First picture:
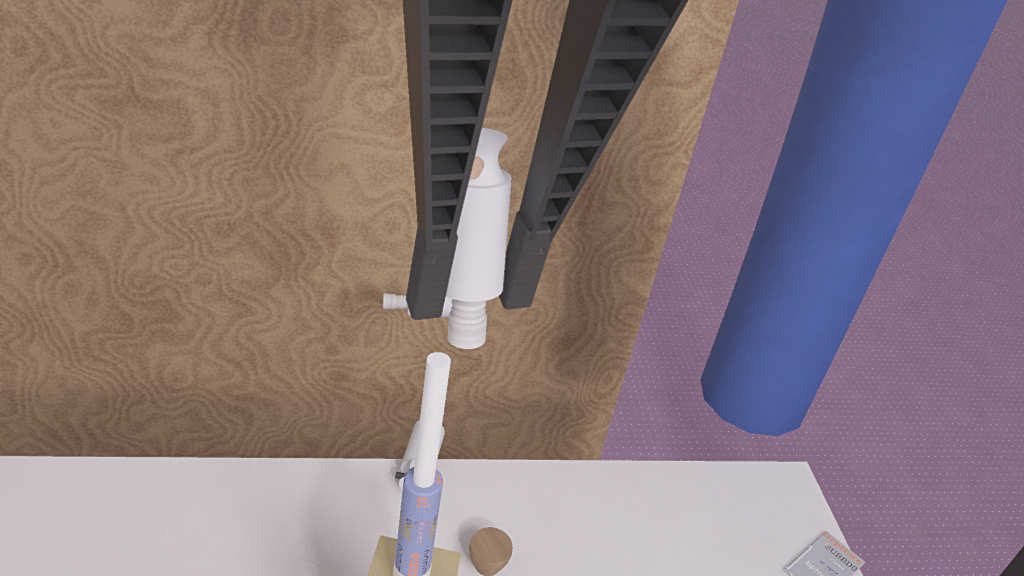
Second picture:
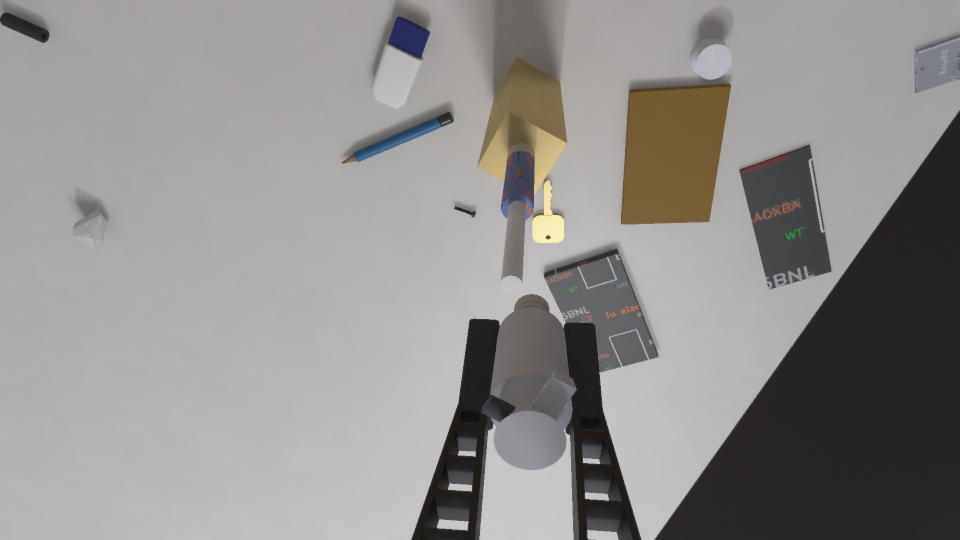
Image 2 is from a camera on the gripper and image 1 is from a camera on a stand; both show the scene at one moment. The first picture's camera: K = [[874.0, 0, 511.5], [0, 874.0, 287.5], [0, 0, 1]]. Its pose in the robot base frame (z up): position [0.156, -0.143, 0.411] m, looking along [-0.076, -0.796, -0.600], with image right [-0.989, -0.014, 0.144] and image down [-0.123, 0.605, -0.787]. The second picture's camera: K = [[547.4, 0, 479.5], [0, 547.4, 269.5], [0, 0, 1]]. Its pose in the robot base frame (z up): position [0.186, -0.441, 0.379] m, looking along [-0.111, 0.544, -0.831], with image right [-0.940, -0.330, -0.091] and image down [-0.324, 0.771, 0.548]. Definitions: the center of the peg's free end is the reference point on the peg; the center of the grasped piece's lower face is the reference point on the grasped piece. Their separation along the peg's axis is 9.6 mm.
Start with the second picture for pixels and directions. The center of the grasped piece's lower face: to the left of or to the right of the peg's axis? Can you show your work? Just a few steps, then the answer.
Leading end at [531, 309], peg at [511, 284]
Gap along the axis ≈ 9.6 mm
Pushed straight on, it lands at [532, 292]
Its miss has a component of 21.0 px to the right
Scale that way ≈ 3.03 px/mm
Offset = 21.0 / 3.03 = 6.9 mm
Answer: right
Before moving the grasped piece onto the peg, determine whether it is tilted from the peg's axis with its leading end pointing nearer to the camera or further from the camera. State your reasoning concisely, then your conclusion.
Leading end at [531, 309]
50 mm back along its center line: [530, 404]
If it were straight, that would be at [529, 435]
The difference has a component of 28.1 px nearer to the camera
At about 2.88 px/mm, that's 28.1 / 2.88 = 9.8 mm
Its tail end leans asin(9.8 / 50) = 11° that way, so its leading end points further from the camera
Answer: further
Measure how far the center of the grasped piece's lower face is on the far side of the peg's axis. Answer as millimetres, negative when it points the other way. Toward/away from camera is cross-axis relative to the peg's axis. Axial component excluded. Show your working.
The second picture: leading end at [531, 309], peg at [511, 284]
The first picture: leading end at [466, 339], peg at [438, 360]
Let g be the gap along the axis, d the offset away from the second picture's camera, and s the offset to the right in the second picture
s ≈ 6.9 mm
In the second picture it looks 7.5 mm out along the axis: 0.57 g + 0.82 d - 0.03 s = 7.5
In the first picture it looks 7.0 mm out along the axis: 0.74 g - 0.63 d + 0.23 s = 7.0
Solving: g = 9.6 mm, d = 2.7 mm
Answer: 2.7
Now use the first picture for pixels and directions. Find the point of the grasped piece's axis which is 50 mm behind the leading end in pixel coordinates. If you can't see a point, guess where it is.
[476, 181]
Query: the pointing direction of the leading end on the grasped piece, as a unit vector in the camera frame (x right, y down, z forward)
[-0.08, 0.89, 0.45]
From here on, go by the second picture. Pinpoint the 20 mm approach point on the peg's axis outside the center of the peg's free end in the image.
[508, 322]
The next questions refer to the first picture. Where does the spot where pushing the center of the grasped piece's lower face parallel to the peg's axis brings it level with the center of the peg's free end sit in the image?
[462, 363]
